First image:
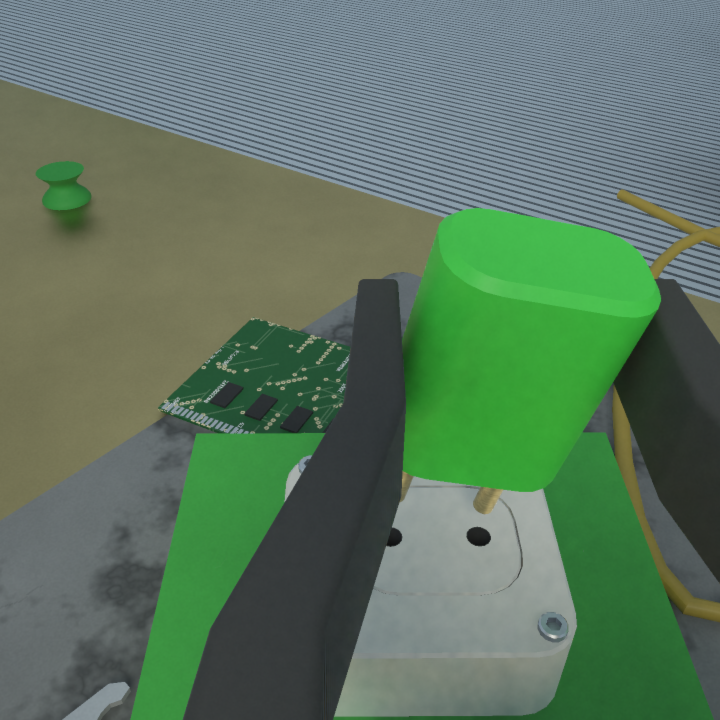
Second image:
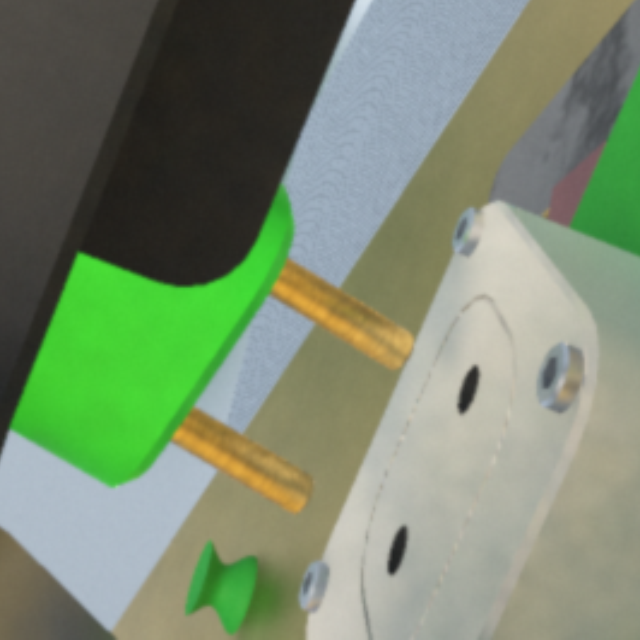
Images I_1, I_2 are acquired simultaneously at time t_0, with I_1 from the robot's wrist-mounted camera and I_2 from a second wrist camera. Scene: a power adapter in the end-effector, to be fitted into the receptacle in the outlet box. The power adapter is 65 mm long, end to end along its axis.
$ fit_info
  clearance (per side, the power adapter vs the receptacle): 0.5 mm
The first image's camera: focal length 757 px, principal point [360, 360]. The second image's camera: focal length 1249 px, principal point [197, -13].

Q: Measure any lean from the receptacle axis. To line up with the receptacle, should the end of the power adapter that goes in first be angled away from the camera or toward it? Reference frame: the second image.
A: toward
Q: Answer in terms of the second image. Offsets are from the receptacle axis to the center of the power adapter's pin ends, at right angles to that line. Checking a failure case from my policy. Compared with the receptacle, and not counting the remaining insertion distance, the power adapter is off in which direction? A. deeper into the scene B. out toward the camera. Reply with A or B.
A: A
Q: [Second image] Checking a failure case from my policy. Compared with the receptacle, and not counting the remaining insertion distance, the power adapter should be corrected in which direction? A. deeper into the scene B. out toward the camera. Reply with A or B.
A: B
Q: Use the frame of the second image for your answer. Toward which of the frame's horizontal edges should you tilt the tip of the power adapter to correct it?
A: Toward the top edge
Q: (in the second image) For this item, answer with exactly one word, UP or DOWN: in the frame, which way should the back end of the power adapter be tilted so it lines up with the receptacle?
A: DOWN
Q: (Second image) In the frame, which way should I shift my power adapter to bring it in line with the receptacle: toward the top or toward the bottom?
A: bottom
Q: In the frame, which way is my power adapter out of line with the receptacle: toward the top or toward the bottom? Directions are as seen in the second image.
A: top
